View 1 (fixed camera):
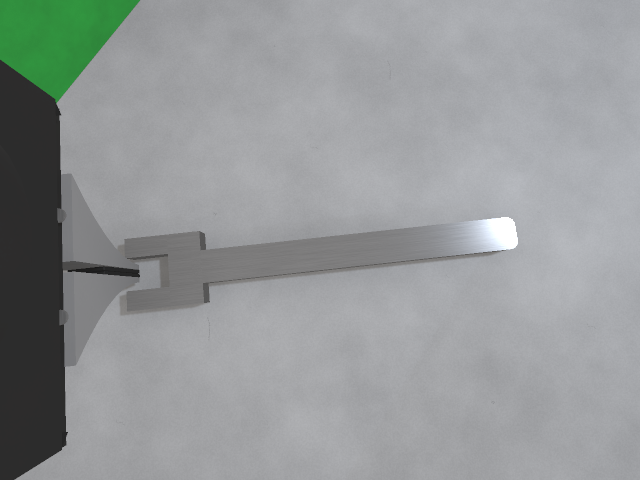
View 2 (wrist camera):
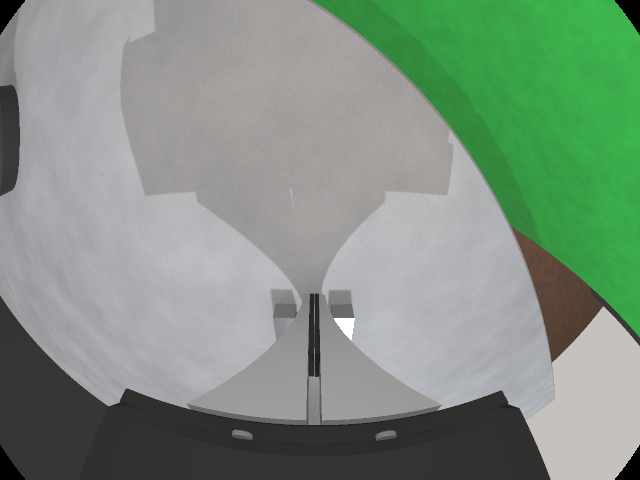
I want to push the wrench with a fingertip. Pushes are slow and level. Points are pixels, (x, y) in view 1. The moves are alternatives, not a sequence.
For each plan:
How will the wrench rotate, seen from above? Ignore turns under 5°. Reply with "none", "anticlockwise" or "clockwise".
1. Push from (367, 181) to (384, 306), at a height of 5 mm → clockwise
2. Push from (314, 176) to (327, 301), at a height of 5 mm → clockwise
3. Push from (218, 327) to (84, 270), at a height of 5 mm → clockwise
